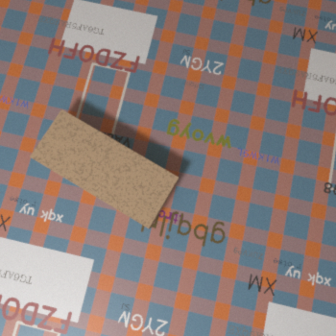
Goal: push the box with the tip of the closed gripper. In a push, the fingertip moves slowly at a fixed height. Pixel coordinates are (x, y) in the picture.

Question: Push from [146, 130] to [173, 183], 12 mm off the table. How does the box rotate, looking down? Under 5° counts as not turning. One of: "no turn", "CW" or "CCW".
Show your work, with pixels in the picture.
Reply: In the picture, it goes mostly down.
The center of mass is at [106, 169].
The push's line passes right of the center of mass.
Pushing down, right of the center of mass, turns it clockwise.
Answer: CW
